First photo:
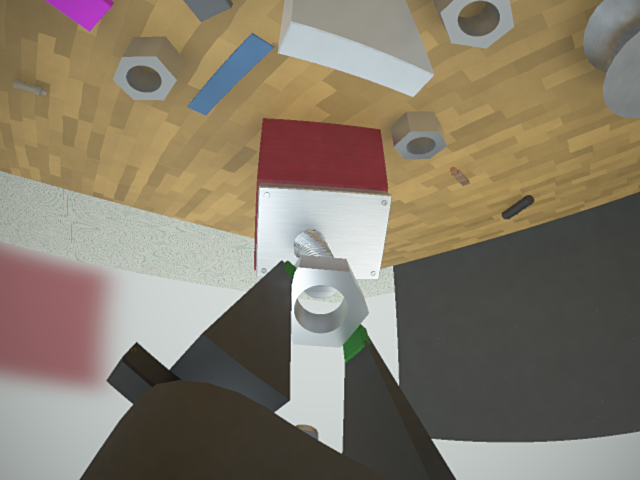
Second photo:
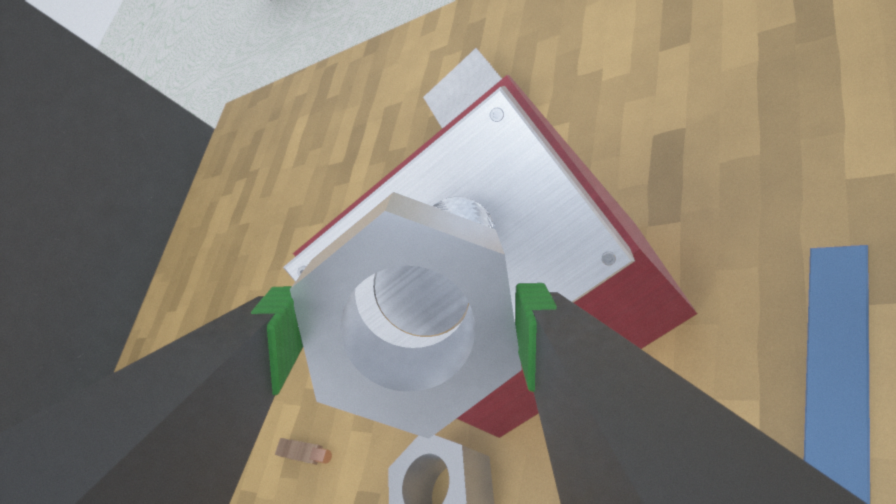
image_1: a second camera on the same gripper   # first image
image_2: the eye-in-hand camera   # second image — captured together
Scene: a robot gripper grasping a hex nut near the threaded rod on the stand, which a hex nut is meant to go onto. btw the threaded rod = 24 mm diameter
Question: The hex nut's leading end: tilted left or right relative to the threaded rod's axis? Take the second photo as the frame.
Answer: Left
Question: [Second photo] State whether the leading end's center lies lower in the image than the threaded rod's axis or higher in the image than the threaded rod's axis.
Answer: Higher
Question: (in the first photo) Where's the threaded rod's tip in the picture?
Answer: (321, 281)
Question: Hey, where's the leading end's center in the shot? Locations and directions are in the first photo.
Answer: (320, 292)
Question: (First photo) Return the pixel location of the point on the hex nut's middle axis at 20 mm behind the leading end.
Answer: (320, 309)
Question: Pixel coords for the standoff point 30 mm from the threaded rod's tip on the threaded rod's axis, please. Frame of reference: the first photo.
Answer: (330, 310)
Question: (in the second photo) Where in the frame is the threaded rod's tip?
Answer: (421, 290)
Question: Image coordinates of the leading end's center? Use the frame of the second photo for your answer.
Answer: (412, 294)
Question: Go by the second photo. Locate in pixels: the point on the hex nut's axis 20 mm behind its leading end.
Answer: (408, 329)
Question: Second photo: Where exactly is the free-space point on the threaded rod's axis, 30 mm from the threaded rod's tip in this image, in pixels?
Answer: (387, 343)
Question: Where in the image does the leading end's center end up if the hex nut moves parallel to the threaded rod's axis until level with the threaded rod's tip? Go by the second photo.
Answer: (422, 280)
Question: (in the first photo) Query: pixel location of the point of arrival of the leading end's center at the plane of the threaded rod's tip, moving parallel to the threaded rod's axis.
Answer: (318, 284)
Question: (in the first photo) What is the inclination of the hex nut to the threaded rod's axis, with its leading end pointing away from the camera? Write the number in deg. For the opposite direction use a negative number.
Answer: +8
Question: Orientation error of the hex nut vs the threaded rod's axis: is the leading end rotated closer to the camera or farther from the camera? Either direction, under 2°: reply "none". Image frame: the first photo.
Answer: Farther
